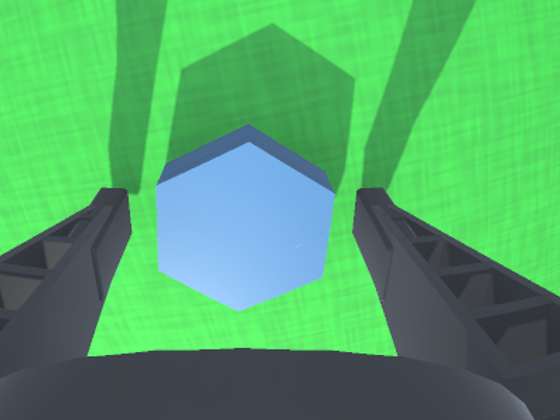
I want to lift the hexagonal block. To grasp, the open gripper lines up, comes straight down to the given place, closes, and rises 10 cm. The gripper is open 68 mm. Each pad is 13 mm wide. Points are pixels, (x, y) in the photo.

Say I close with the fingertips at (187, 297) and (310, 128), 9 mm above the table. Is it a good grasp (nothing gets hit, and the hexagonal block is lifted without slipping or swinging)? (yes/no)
yes
